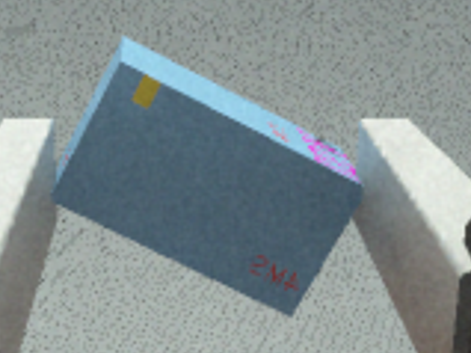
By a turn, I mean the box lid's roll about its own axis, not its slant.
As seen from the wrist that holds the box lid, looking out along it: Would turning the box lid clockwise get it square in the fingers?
no
